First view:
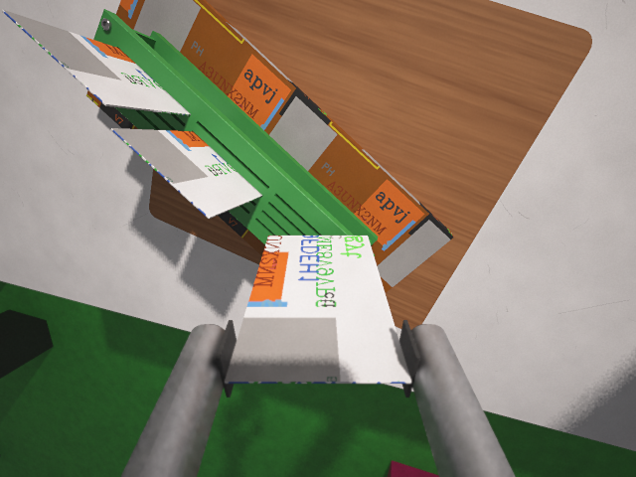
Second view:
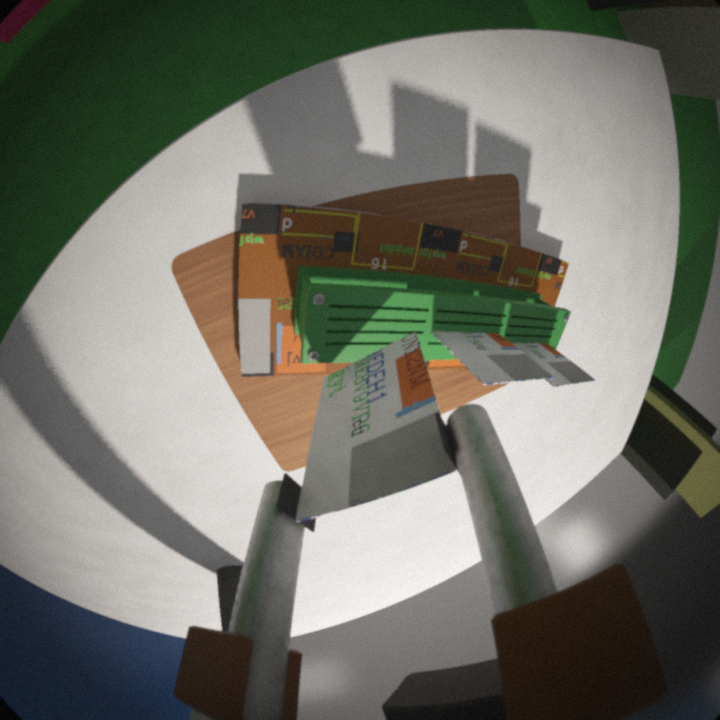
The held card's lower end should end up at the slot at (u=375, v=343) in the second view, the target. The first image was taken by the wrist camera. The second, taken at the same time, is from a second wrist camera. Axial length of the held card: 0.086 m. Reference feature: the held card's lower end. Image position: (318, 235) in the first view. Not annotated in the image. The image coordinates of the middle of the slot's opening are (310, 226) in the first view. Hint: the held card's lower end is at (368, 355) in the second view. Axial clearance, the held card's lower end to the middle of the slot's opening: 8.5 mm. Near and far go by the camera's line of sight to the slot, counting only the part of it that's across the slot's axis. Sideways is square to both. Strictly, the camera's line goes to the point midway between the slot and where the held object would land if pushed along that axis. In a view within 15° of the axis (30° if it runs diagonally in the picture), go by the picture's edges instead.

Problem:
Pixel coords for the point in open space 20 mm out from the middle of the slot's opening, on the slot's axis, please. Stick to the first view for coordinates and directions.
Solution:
(299, 237)
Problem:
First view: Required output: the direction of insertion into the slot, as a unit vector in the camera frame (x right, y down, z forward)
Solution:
[0.25, -0.31, 0.92]
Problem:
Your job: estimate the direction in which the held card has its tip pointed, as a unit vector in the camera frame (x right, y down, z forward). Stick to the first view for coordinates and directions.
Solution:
[0.00, -0.50, 0.86]
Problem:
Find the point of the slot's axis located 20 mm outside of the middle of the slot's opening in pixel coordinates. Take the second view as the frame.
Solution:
(389, 363)
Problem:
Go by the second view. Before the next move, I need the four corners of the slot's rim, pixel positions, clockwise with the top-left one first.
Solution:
(326, 342), (419, 341), (419, 344), (325, 345)
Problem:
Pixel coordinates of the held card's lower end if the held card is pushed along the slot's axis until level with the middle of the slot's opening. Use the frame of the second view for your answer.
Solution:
(363, 347)
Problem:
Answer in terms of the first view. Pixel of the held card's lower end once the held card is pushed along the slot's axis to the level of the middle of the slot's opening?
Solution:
(321, 231)
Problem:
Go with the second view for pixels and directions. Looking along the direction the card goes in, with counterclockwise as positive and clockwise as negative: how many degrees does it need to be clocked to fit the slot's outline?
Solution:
-39°
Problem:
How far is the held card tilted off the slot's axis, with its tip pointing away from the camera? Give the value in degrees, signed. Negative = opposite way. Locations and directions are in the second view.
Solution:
+11
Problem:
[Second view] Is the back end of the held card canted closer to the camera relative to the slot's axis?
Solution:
yes
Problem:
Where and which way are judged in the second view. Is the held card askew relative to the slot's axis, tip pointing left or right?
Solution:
right
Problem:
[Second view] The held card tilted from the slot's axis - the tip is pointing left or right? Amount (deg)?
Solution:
right, 15°
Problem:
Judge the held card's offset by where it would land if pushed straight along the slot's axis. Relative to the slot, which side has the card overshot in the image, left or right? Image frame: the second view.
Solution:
Left
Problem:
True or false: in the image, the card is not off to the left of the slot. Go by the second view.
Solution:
False
